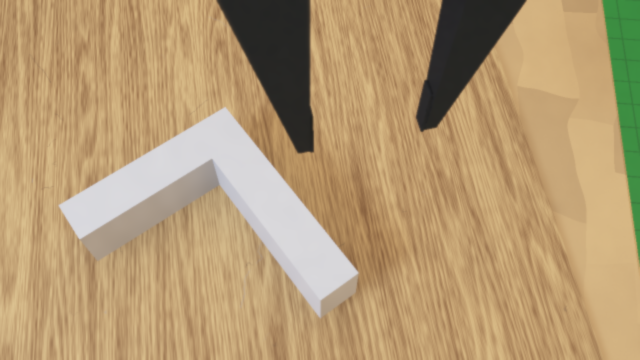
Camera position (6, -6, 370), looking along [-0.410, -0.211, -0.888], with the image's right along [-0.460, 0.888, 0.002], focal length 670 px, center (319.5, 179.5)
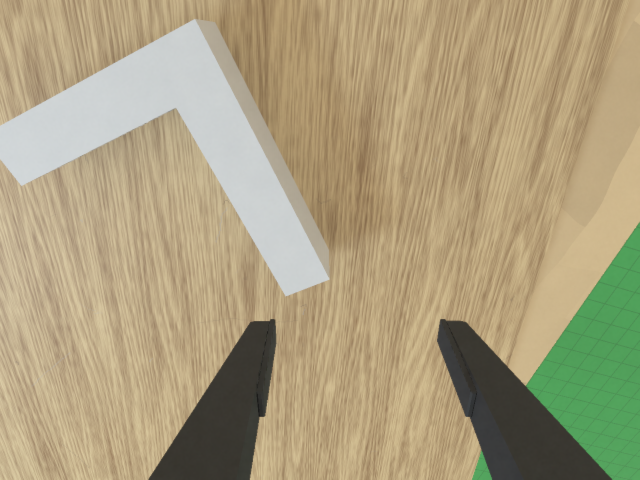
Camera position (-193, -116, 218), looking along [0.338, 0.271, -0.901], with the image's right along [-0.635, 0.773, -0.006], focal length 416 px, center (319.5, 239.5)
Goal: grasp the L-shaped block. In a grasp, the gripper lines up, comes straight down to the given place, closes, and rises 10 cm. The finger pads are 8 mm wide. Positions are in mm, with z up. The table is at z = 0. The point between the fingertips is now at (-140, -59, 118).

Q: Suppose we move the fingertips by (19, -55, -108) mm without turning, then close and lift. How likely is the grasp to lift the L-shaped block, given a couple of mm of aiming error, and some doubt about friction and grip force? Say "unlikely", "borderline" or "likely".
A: borderline

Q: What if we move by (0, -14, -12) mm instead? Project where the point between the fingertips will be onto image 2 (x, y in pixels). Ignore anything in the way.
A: (320, 283)

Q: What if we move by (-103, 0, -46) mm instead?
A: (563, 33)
